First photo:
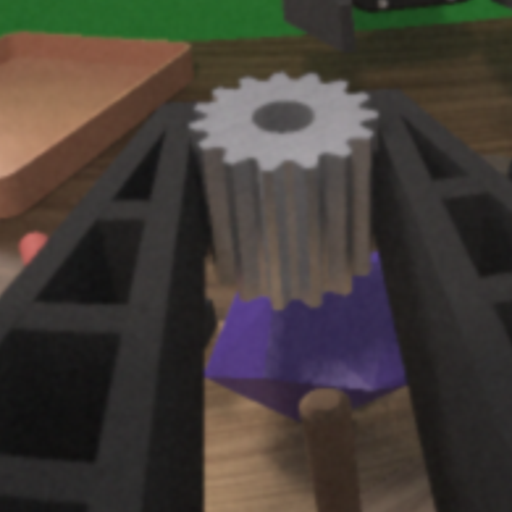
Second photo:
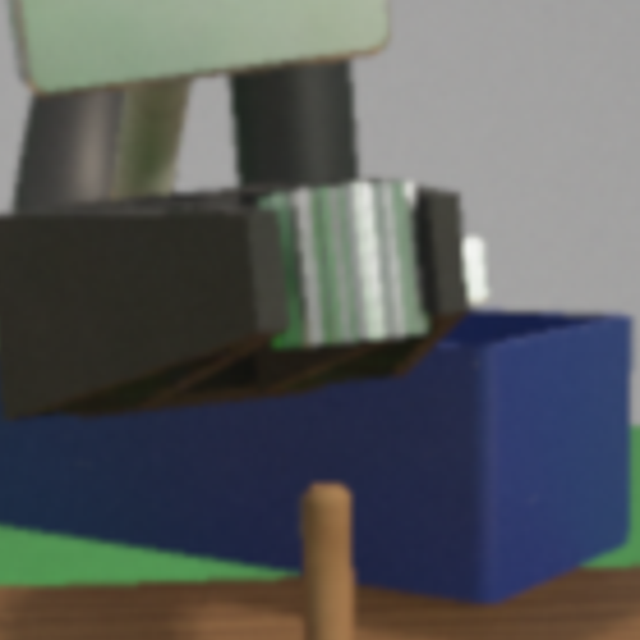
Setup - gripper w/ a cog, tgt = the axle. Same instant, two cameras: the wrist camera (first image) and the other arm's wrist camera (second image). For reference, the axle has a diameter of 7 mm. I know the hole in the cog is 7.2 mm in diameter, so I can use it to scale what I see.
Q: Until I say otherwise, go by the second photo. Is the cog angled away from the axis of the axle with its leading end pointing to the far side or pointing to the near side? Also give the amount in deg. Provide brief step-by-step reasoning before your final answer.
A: If it were straight, the cog would be seen about 84° from end-on
It's seen about 89° from end-on
Its upper end leans 89 - 84 = 5° to the far side, so its leading end points to the near side
So: 5 degrees to the near side
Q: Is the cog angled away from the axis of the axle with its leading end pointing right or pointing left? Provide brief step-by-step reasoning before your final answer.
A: Leading end at [349, 339]
20 mm back along its center line: [335, 198]
If it were straight, that would be at [347, 197]
The difference has a component of 12.6 px left
At about 7.27 px/mm, that's 12.6 / 7.27 = 1.7 mm
Its upper end leans asin(1.7 / 20) = 5° that way, so its leading end points right
So: Right
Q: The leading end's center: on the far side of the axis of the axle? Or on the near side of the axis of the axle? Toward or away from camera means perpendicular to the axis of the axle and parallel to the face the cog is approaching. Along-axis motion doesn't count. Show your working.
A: The second photo: leading end at [349, 339], axle at [326, 486]
The first photo: leading end at [291, 251], axle at [324, 399]
Let g be the gap along the axis, d the offset away from the second photo's camera, and s the offset to the right in the second photo
s ≈ 3.6 mm
In the second photo it looks 20.7 mm out along the axis: 0.98 g + 0.19 d = 20.7
In the first photo it looks 19.8 mm out along the axis: 0.68 g - 0.7 d + 0.21 s = 19.8
Solving: g = 22.2 mm, d = -5.6 mm
So: Near side
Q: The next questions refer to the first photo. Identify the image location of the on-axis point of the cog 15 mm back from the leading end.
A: [285, 158]
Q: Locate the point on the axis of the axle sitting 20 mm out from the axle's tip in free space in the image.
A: [310, 292]
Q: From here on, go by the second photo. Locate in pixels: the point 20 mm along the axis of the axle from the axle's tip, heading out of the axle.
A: [324, 351]
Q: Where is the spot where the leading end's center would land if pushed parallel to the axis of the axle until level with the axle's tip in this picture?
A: [351, 494]
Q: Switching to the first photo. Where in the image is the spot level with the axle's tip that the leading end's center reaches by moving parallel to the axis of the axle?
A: [307, 370]
